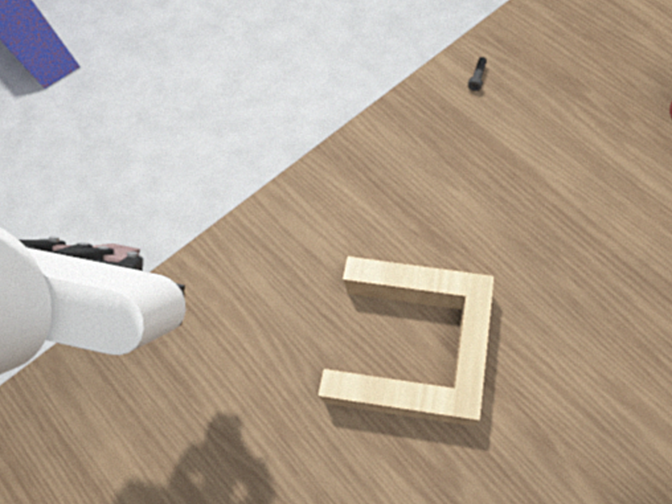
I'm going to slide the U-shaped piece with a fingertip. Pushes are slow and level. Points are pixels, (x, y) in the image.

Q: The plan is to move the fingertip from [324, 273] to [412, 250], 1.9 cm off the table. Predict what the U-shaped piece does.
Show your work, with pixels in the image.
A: In the image, it goes mostly right.
The center of mass is at [424, 341].
The push's line passes above the center of mass.
Pushing right, above the center of mass, turns it clockwise.
Answer: It slides, and turns clockwise by about 35° (seen from above).
